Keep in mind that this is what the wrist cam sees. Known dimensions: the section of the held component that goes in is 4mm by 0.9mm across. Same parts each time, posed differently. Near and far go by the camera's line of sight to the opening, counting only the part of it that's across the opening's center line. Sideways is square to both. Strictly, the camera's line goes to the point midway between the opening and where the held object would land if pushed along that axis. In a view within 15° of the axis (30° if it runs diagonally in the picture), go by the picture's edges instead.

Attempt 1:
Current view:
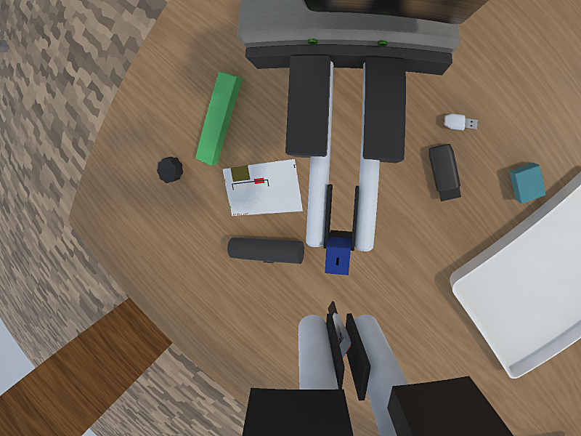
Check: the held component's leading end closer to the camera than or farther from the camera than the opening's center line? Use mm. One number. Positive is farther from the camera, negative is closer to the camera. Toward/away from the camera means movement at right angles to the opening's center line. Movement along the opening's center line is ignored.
5.8
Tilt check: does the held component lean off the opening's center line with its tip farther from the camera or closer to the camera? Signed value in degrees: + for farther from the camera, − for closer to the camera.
11
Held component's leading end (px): (331, 304)
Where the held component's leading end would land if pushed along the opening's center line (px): (336, 271)

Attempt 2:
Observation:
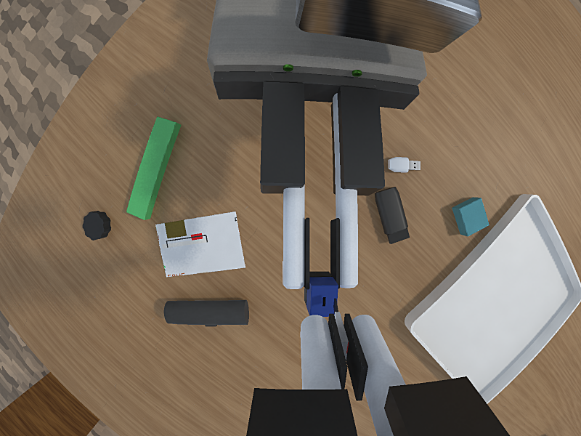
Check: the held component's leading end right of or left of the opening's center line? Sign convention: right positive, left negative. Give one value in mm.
3.9
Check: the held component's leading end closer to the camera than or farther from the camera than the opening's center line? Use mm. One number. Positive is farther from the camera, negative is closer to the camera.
-0.2
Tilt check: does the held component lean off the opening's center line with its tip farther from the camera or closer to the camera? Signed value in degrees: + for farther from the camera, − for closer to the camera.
-2
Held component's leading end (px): (334, 302)
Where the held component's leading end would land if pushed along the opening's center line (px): (331, 297)

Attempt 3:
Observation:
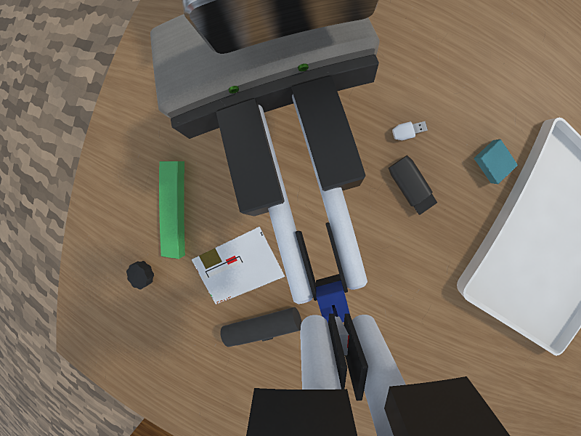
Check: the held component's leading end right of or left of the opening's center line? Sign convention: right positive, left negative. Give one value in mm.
0.0
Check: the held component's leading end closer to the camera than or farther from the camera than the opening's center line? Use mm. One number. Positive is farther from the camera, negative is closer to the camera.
0.0
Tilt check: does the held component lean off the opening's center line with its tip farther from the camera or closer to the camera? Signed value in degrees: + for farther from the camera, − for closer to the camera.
7
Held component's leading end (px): (334, 312)
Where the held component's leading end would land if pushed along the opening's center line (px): (334, 309)

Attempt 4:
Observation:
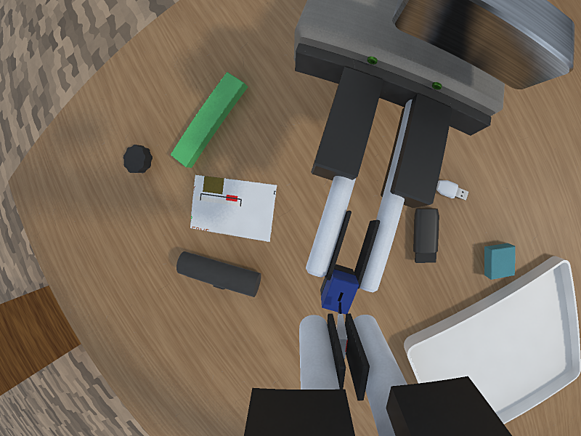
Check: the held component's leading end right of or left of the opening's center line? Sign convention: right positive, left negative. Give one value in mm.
-1.2
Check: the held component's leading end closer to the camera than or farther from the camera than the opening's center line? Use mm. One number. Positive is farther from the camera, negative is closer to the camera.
2.1
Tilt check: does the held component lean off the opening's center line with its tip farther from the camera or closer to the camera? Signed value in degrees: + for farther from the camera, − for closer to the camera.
2
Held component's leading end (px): (339, 306)
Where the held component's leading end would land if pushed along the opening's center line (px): (338, 301)

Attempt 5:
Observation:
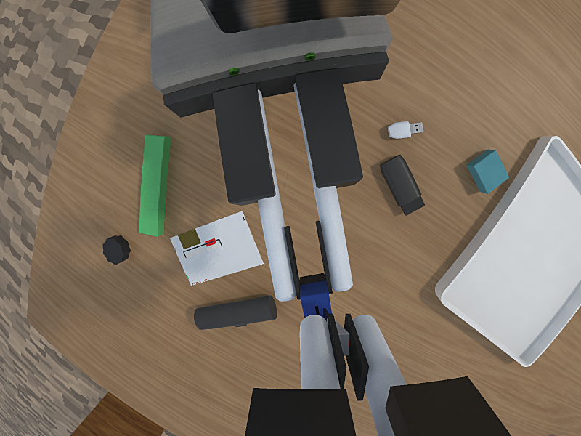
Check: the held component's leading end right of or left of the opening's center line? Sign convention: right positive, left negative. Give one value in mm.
2.8
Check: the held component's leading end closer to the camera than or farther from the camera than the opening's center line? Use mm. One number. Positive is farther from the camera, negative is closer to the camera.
1.1
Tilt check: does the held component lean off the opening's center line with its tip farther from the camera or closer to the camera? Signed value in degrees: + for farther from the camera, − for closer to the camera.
9
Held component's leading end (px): (324, 312)
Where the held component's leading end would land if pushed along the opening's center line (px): (324, 311)

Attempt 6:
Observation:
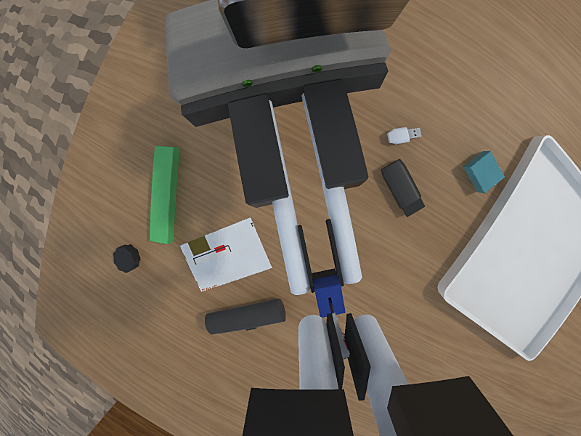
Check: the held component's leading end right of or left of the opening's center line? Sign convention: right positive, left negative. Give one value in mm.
-0.1
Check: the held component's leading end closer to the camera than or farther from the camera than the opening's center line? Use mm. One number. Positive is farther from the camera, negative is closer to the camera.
-3.6
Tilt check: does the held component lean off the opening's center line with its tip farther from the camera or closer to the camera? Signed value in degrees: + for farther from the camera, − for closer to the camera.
0
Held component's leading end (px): (330, 304)
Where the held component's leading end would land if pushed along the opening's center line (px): (328, 295)
